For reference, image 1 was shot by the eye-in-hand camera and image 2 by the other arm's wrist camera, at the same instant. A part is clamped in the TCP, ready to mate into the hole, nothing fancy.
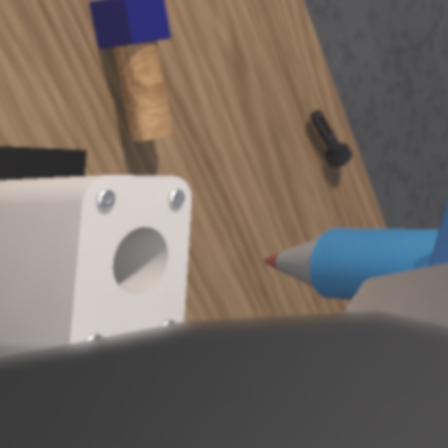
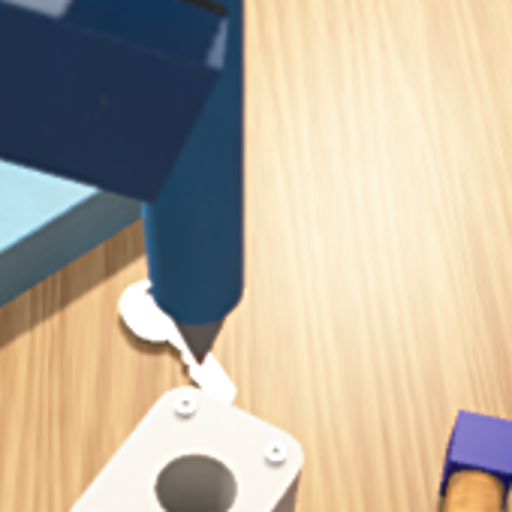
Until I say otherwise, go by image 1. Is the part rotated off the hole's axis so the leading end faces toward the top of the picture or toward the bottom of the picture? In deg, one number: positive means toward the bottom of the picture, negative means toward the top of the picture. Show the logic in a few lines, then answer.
Leading end at [266, 260]
30 mm back along its center line: [375, 264]
If it were straight, that would be at [379, 260]
The difference has a component of 3.6 px toward the bottom of the picture
At about 4.91 px/mm, that's 3.6 / 4.91 = 0.7 mm
Its tail end leans asin(0.7 / 30) = 1° that way, so its leading end points toward the top of the picture
Answer: -1

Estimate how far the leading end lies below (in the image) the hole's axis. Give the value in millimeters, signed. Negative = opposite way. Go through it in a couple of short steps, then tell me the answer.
Leading end at [266, 260], hole at [141, 260]
Gap along the axis ≈ 38.5 mm
Pushed straight in, it lands at [140, 260]
Its miss has a component of 0.1 px toward the top of the picture
Scale that way ≈ 4.3 px/mm
Offset = 0.1 / 4.3 = 0.0 mm
Answer: 0.0

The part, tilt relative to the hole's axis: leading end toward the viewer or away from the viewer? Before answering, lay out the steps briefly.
Leading end at [266, 260]
30 mm back along its center line: [375, 264]
If it were straight, that would be at [379, 260]
The difference has a component of 3.6 px toward the viewer
At about 2.67 px/mm, that's 3.6 / 2.67 = 1.3 mm
Its tail end leans asin(1.3 / 30) = 2° that way, so its leading end points away from the viewer
Answer: away
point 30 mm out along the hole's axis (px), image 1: [238, 260]
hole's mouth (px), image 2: [196, 488]
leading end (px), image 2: [200, 363]
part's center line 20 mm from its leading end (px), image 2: [196, 283]
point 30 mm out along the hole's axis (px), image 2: [199, 395]
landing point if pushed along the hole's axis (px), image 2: [195, 487]
